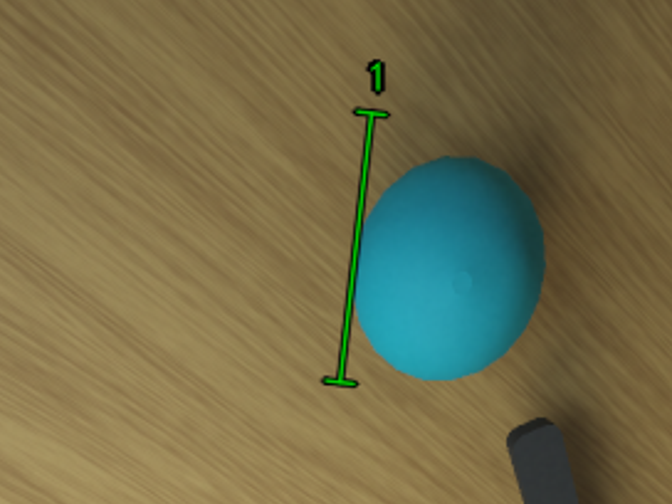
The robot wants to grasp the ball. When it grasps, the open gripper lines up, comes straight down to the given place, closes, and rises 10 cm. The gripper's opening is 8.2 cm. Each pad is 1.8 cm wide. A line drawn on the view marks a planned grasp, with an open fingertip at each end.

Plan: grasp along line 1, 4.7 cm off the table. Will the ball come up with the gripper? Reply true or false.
false
